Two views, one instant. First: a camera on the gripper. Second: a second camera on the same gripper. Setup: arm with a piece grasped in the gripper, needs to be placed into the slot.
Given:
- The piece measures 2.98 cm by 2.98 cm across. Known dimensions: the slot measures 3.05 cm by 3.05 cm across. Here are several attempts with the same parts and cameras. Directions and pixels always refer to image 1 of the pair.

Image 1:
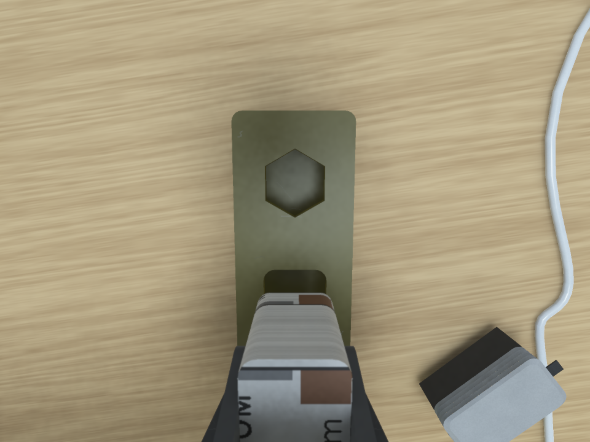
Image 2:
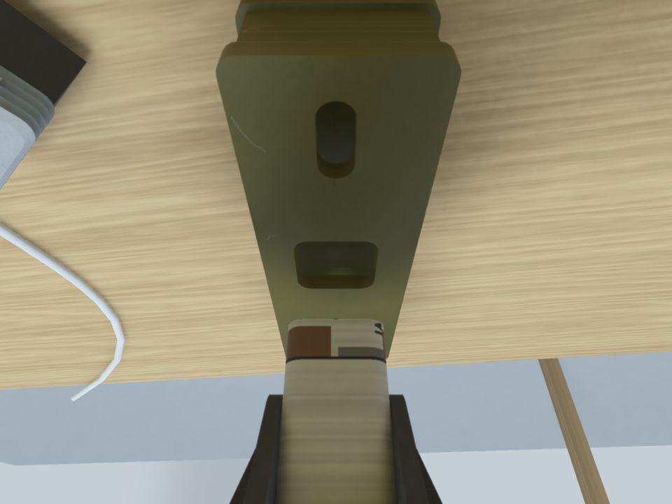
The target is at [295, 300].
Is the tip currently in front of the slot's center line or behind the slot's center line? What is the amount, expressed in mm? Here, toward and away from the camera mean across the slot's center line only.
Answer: 0.0 mm
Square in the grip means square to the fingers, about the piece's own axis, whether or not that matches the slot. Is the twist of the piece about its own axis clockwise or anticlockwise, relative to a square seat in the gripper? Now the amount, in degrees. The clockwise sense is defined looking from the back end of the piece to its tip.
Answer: 0.0°
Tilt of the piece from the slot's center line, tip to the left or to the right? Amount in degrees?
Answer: 0.0°
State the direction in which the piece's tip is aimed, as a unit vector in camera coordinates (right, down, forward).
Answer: [0.00, -0.15, 0.99]

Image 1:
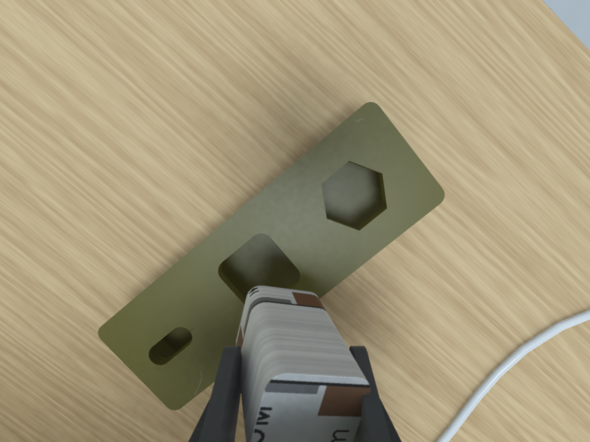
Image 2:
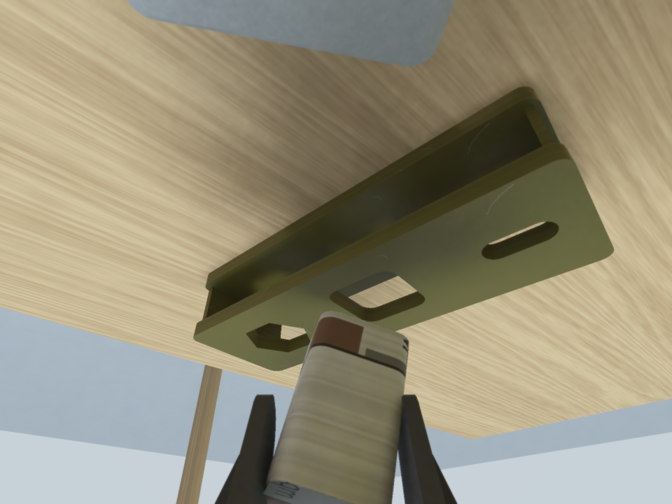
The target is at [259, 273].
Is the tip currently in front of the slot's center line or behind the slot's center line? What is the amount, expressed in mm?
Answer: 9.7 mm behind
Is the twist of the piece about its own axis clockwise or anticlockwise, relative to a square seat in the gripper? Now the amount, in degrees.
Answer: 14.5° clockwise
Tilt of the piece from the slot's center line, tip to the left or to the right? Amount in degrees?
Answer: 14.2° left
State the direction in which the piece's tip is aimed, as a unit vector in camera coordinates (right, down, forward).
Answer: [-0.22, -0.28, 0.93]

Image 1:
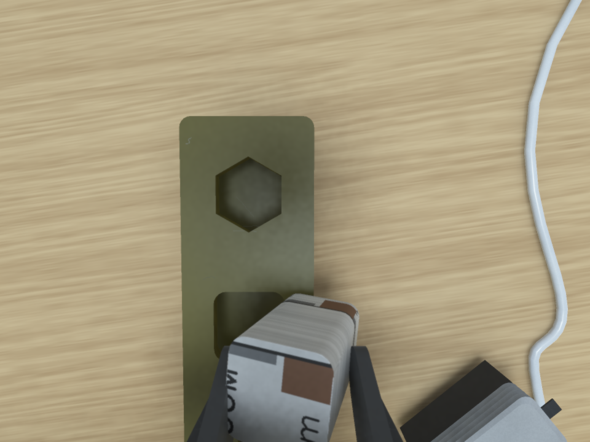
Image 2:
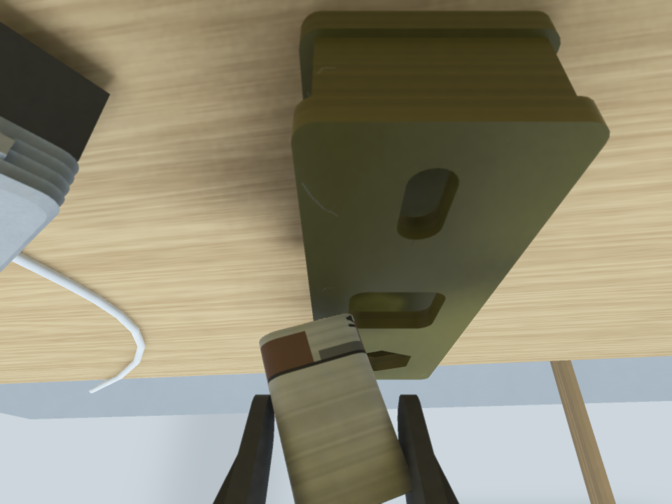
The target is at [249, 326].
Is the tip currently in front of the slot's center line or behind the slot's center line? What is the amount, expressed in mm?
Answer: 3.3 mm in front
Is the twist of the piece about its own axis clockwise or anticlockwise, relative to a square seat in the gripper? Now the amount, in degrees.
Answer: 5.5° clockwise
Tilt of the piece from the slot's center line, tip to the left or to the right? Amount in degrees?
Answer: 17.8° right
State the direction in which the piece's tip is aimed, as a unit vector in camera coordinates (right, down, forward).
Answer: [0.31, -0.04, 0.95]

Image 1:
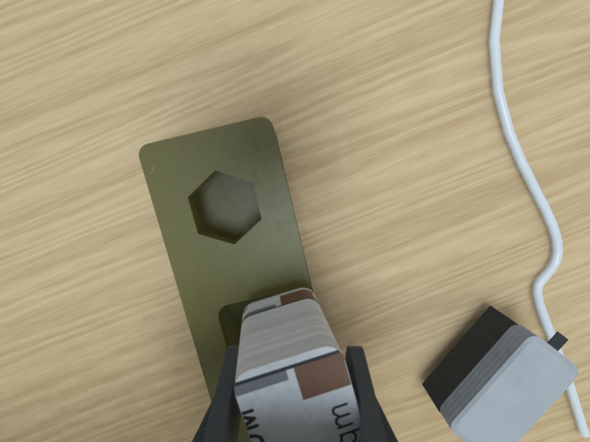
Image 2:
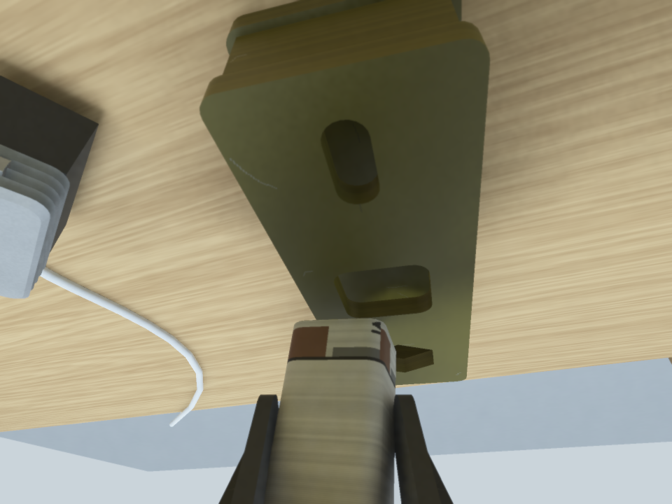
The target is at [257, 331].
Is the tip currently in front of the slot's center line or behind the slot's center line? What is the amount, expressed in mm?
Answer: 8.9 mm in front
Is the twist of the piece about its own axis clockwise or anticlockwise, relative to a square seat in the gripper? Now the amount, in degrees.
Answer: 15.7° anticlockwise
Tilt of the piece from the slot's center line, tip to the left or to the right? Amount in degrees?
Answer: 4.7° left
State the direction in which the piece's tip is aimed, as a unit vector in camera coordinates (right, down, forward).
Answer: [-0.10, -0.13, 0.99]

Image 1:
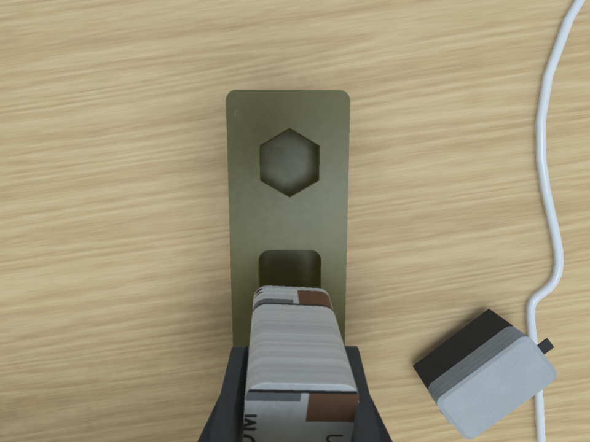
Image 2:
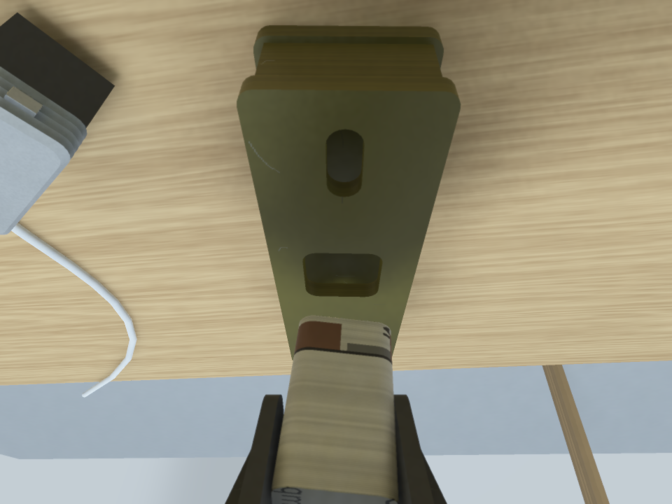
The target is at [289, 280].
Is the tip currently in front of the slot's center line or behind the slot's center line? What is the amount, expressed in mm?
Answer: 5.6 mm behind
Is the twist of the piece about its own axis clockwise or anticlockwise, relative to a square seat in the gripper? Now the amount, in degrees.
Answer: 5.1° clockwise
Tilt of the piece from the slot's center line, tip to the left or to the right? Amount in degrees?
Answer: 2.6° left
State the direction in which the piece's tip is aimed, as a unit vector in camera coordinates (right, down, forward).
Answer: [-0.07, -0.33, 0.94]

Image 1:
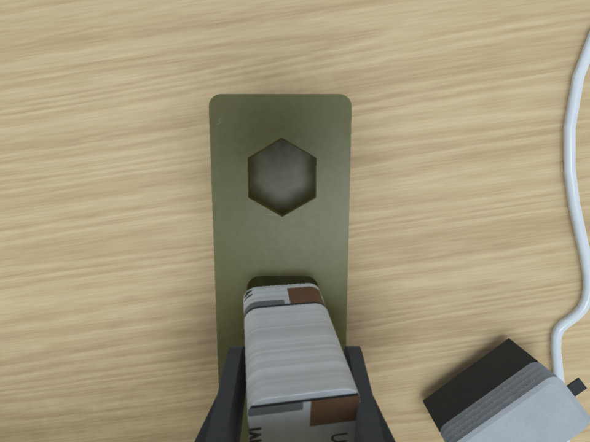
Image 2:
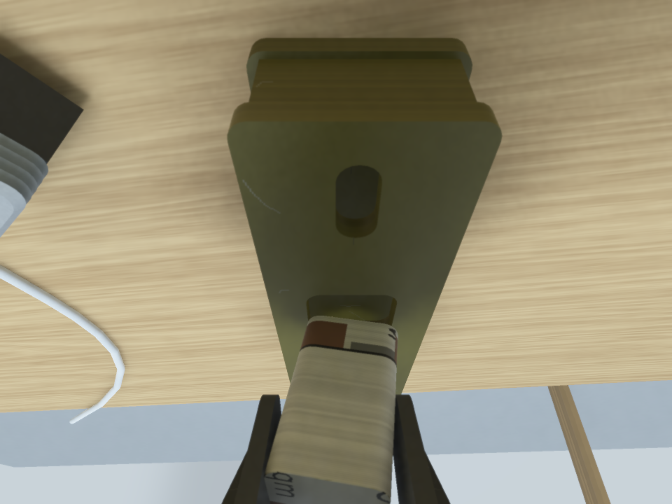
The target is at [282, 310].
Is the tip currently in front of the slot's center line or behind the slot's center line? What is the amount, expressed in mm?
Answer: 2.1 mm in front
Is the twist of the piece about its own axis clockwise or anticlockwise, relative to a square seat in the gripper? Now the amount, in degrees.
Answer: 1.2° clockwise
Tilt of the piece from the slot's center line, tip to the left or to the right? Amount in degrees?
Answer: 10.2° left
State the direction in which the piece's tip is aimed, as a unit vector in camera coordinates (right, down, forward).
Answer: [-0.16, -0.40, 0.90]
